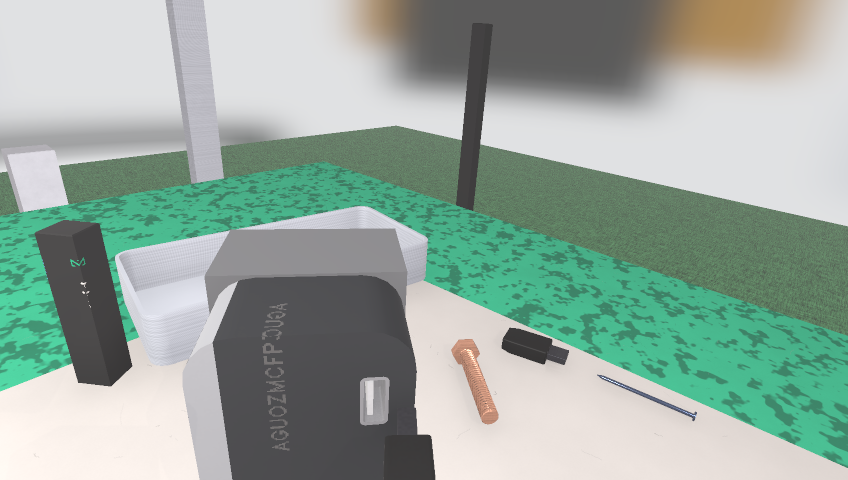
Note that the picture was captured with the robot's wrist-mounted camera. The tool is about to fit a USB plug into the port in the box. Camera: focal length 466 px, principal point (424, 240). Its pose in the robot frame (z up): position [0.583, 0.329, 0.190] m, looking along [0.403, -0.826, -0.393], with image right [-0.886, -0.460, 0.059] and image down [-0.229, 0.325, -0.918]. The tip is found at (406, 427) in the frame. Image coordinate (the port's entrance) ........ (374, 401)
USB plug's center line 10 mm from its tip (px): (407, 459)
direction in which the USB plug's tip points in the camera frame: [-0.06, -0.34, 0.94]
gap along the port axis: 0.0019 m
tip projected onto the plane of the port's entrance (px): (405, 421)
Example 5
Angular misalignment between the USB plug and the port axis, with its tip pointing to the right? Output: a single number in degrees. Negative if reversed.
6
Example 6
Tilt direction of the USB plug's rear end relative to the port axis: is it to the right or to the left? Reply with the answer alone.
left
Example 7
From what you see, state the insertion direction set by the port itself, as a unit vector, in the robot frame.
[0.60, -0.80, 0.00]
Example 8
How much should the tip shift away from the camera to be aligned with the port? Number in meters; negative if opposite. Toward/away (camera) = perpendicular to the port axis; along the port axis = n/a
-0.0079
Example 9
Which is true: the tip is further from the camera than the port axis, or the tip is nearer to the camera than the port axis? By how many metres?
further, 0.0079 m
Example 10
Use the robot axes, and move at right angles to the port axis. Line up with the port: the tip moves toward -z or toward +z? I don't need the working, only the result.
+z
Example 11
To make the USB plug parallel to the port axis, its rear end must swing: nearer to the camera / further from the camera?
further
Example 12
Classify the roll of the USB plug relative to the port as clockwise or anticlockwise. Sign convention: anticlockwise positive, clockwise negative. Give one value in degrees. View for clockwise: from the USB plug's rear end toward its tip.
1
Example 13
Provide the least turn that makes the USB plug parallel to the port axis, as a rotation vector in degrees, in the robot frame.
[-3, -2, 6]
